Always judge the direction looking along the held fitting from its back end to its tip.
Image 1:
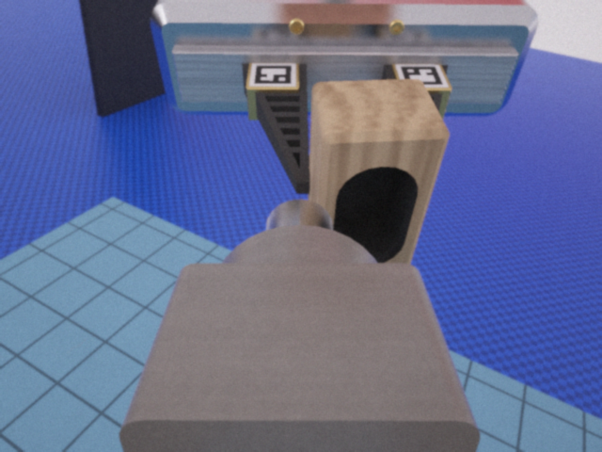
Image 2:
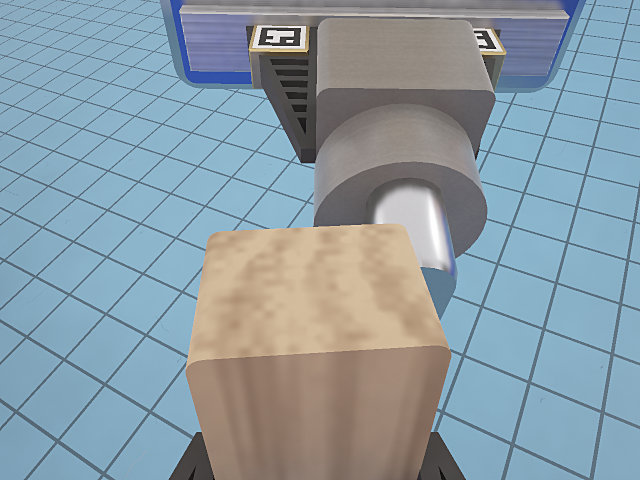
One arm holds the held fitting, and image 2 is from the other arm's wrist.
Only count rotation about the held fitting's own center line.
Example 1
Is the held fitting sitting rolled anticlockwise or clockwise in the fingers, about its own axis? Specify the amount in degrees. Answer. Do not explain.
0 degrees
